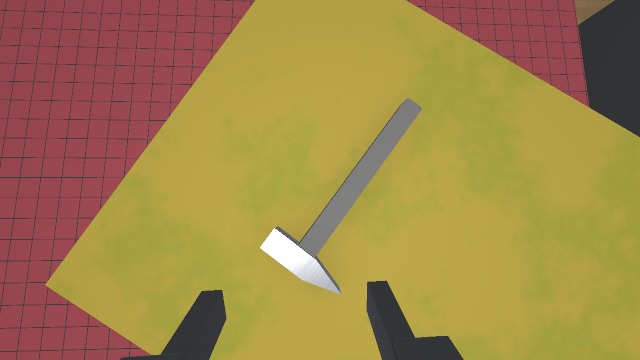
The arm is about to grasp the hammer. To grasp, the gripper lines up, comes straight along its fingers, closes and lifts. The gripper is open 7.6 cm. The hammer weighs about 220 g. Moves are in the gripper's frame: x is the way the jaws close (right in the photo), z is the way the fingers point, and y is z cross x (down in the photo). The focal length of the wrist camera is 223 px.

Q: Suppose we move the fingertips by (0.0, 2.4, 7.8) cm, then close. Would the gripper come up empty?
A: No

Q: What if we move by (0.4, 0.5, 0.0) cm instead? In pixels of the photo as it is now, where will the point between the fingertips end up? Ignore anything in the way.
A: (304, 307)

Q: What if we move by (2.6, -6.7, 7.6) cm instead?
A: (329, 155)
